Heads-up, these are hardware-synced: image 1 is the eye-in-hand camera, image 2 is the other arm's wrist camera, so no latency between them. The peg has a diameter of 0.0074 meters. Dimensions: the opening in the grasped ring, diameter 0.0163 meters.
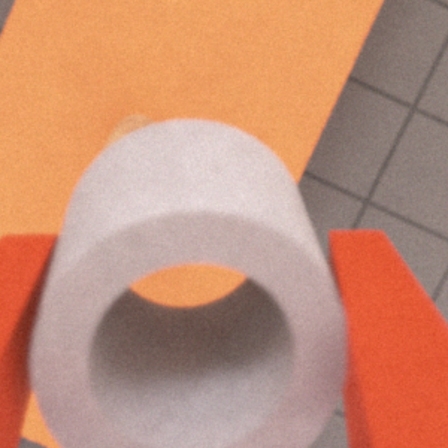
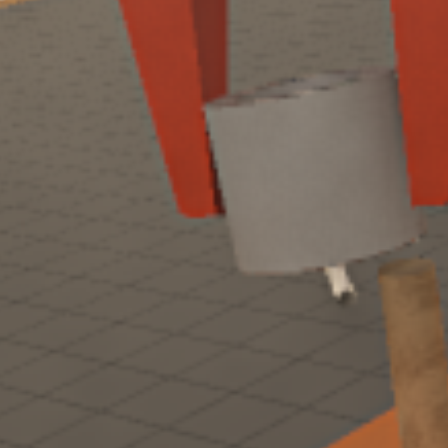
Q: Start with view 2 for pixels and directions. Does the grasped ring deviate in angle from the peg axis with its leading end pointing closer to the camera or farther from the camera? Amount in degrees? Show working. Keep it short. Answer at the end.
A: If it were straight, the grasped ring would be seen about 73° from end-on
It's seen about 79° from end-on
Its back end leans 79 - 73 = 6° farther from the camera, so its leading end points closer to the camera
Answer: 6° closer
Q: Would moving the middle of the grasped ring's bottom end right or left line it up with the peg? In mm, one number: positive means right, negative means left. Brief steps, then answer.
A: Leading end at (333, 248), peg at (406, 267)
Gap along the axis ≈ 2.8 mm
Pushed straight on, it lands at (335, 269)
Its miss has a component of 69.9 px left
Scale that way ≈ 7.78 px/mm
Offset = 69.9 / 7.78 = 9.0 mm
Answer: +9.0
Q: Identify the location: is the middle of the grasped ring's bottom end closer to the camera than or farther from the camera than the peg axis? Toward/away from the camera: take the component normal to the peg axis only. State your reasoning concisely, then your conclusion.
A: View 2: leading end at (333, 248), peg at (406, 267)
View 1: leading end at (186, 233), peg at (99, 221)
Let g be the gap along the axis, d the offset away from view 2's camera, and s the offset to the right in view 2
s ≈ -9.0 mm
In view 2 it looks 3.6 mm out along the axis: 0.95 g + 0.31 d + 0.01 s = 3.6
In view 1 it looks 8.7 mm across the axis (right is positive): 0.68 d - 0.73 s = 8.7
Solving: g = 2.9 mm, d = 3.1 mm
Answer: Farther
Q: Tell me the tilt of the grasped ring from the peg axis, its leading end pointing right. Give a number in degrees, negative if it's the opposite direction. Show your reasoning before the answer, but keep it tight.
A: Leading end at (333, 248)
20 mm back along its center line: (301, 97)
If it were straight, that would be at (312, 98)
The difference has a component of 10.6 px left
At about 7.87 px/mm, that's 10.6 / 7.87 = 1.3 mm
Its back end leans asin(1.3 / 20) = 4° that way, so its leading end points right
Answer: +4
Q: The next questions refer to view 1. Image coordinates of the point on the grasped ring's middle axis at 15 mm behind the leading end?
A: (190, 314)
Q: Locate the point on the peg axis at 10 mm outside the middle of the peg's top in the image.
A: (80, 260)
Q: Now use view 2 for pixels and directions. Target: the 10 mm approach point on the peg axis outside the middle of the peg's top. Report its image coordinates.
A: (396, 192)
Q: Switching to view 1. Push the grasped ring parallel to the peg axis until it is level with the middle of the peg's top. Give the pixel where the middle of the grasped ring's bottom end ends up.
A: (187, 223)
